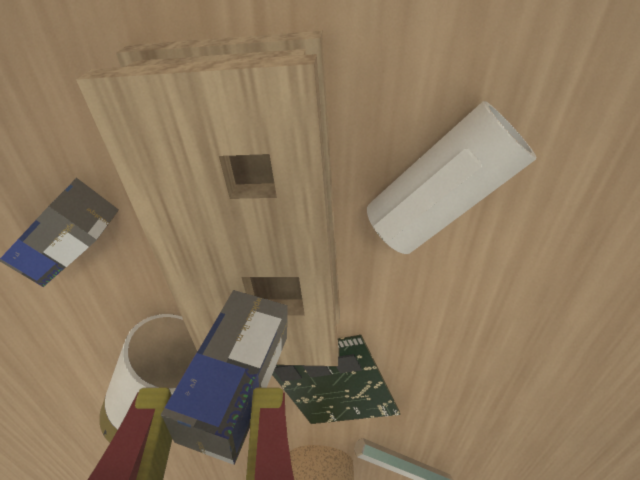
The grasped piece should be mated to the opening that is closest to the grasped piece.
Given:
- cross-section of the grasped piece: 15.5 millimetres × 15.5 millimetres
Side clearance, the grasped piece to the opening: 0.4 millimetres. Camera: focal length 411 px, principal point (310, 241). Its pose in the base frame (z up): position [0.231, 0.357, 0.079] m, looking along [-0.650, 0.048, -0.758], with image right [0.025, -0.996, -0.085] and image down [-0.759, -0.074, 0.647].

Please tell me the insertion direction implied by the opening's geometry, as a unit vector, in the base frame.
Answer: [0.00, 0.00, -1.00]
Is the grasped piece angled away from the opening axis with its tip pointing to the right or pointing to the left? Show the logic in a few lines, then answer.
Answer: Tip at (261, 314)
30 mm back along its center line: (211, 416)
If it were straight, that would be at (237, 419)
The difference has a component of 26.9 px to the left
At about 4.46 px/mm, that's 26.9 / 4.46 = 6.0 mm
Its rear end leans asin(6.0 / 30) = 12° that way, so its tip points to the right
=> Right
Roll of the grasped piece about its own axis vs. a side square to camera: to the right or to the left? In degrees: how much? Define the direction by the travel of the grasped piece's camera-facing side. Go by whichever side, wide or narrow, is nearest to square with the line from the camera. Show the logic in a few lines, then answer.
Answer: Across its tip, its midline runs from (235, 306) to (287, 322)
Square to the camera, that would run from (236, 302) to (286, 326)
So it's rolled about 17° to the left
=> Left, 17°
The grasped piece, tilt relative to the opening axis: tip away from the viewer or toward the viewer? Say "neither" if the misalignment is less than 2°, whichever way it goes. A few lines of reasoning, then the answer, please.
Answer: If it were straight, the grasped piece would be seen about 52° from end-on
It's seen about 58° from end-on
Its rear end leans 58 - 52 = 6° away from the viewer, so its tip points toward the viewer
=> Toward
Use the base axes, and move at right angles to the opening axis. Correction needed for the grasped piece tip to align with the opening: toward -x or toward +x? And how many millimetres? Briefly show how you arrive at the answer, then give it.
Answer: Move to the right ≈ 2.6 mm, along [-0.18, -0.98, 0.00]
Move away from the viewer ≈ -0.5 mm, along [-0.98, 0.18, 0.00]
x: 2.6 × -0.18 + -0.5 × -0.98 = 0.0 mm
=> 0.0 mm
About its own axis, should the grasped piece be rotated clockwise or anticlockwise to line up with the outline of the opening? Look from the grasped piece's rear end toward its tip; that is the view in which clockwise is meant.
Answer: Anticlockwise
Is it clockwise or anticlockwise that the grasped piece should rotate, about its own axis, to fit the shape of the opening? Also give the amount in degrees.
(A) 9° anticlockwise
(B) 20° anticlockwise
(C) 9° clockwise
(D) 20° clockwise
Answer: A
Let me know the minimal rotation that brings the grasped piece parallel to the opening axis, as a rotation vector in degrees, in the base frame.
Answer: [12, 3, 0]
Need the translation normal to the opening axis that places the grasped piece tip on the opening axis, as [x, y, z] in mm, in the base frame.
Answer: [0.1, -2.6, 0.0]
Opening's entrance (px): (274, 297)
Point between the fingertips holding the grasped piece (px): (214, 402)
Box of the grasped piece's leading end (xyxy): [233, 289, 287, 337]
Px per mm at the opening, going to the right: 3.4
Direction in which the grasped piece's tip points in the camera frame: [0.30, -0.66, 0.69]
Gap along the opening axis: 6.7 mm
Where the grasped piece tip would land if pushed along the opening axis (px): (265, 296)
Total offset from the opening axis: 2.6 mm
